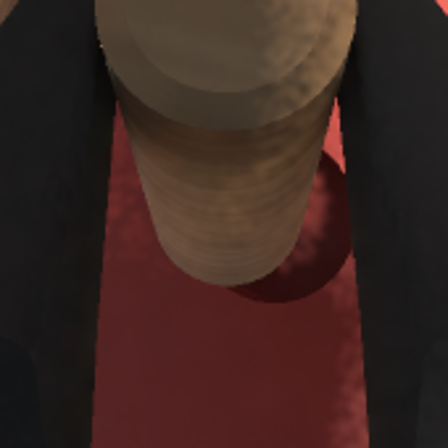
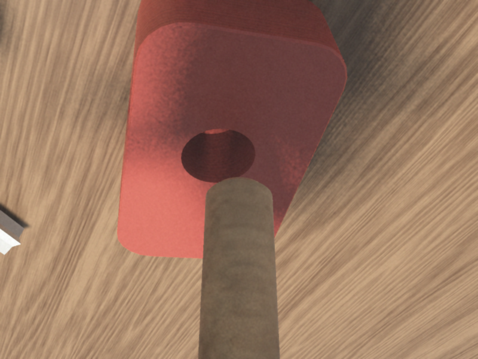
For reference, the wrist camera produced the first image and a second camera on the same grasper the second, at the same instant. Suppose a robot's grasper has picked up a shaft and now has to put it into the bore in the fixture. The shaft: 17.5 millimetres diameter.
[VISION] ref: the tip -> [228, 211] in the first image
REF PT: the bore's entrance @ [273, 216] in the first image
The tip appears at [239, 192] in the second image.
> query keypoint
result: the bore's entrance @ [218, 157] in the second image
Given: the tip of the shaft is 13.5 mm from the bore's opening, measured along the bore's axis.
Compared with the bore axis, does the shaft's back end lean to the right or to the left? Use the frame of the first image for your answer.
right
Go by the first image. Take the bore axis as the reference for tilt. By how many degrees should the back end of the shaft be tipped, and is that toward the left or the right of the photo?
6°, toward the left.
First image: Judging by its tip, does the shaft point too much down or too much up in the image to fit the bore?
down
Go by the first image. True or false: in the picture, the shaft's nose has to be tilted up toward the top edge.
True
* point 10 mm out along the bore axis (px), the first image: [267, 213]
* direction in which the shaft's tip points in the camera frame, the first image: [0.00, 0.39, 0.92]
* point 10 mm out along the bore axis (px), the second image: [221, 183]
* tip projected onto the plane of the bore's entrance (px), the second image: [233, 156]
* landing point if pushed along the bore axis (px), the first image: [239, 215]
